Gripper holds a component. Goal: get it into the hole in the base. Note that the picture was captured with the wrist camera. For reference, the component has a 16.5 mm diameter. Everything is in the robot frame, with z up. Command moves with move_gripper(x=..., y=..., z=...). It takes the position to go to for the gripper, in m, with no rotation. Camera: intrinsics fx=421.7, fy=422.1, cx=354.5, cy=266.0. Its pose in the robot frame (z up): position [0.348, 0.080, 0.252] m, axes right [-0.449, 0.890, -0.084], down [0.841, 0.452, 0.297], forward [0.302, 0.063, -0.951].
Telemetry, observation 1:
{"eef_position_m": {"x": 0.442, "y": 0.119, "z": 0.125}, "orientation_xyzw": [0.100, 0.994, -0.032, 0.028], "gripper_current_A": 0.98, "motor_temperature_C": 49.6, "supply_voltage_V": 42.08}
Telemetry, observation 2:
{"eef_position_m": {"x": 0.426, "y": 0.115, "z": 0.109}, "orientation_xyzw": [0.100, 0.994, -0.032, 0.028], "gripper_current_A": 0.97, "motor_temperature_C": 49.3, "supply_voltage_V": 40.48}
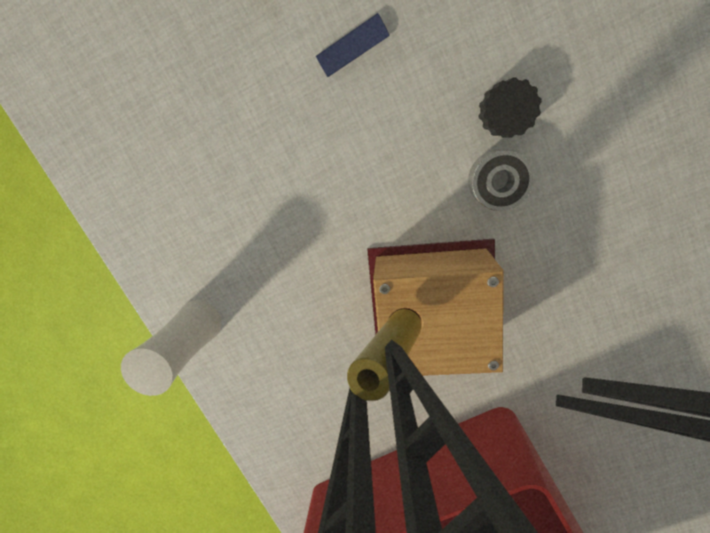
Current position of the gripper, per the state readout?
{"x": 0.426, "y": 0.115, "z": 0.109}
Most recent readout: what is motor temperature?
49.3 C
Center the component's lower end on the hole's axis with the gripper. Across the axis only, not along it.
move_gripper(x=0.430, y=0.118, z=0.109)
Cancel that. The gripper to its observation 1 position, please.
move_gripper(x=0.442, y=0.119, z=0.125)
